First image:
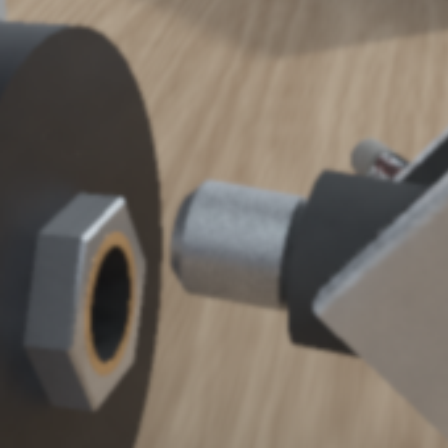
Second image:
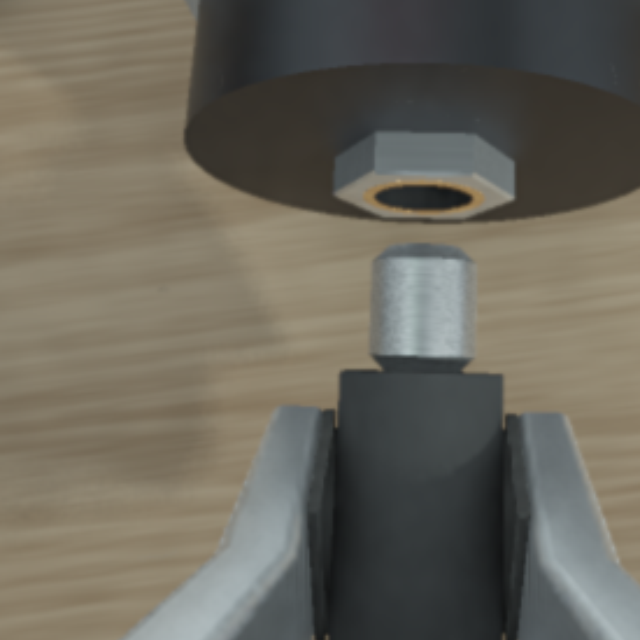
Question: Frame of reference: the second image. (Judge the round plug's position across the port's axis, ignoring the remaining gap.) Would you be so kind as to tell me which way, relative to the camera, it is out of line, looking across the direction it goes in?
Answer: Toward the camera
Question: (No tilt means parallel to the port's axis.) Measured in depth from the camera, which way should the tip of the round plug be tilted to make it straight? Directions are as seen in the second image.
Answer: Away from the camera
